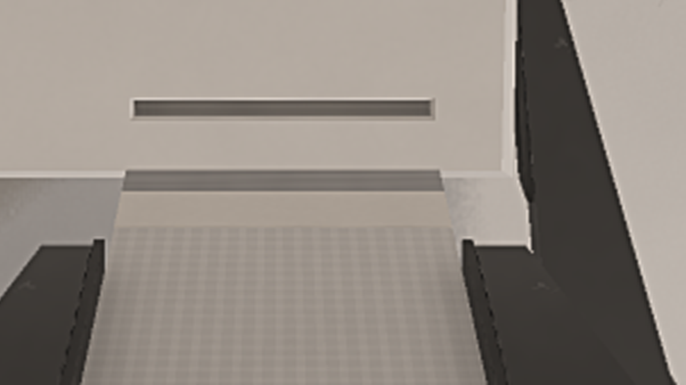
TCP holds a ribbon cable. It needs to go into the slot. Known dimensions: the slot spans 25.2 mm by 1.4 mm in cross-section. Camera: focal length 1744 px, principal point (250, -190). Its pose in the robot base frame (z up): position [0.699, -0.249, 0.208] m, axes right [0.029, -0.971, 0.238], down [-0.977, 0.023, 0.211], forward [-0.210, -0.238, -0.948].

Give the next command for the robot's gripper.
It's lined up and straight, so slide it straight in.
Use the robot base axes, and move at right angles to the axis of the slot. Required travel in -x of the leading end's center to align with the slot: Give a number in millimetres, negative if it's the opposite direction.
0.0
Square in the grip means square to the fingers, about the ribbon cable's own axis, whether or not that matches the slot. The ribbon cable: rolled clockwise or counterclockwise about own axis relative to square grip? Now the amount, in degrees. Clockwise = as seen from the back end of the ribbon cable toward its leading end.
0.0 degrees
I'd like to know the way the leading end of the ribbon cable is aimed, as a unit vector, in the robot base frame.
[0.00, -0.25, -0.97]
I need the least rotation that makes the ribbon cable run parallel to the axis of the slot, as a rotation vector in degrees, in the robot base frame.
[0, 0, 0]
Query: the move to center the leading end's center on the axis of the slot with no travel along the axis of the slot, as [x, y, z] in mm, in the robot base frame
[0.0, 0.0, 0.0]
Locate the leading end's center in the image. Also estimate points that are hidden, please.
(282, 172)
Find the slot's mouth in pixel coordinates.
(282, 109)
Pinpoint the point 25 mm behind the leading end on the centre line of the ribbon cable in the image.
(283, 334)
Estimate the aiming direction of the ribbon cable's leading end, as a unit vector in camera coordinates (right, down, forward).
[0.02, -0.21, 0.98]
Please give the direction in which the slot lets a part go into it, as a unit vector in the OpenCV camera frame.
[0.02, -0.21, 0.98]
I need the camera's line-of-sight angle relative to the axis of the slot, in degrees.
21.6 degrees
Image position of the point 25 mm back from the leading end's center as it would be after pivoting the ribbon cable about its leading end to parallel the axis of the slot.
(283, 334)
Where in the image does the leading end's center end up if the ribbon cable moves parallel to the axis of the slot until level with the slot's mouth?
(282, 109)
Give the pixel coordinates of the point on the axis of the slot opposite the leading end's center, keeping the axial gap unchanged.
(282, 172)
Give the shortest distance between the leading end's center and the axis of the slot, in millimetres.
0.0 mm
